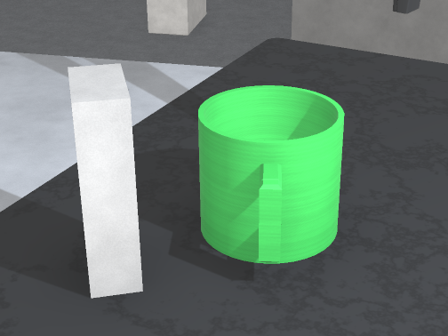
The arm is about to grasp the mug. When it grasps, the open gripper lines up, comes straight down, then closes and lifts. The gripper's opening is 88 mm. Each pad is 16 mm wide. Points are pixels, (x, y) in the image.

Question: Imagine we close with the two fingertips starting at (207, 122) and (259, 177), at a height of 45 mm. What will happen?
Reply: It's held firmly, and lifts cleanly.
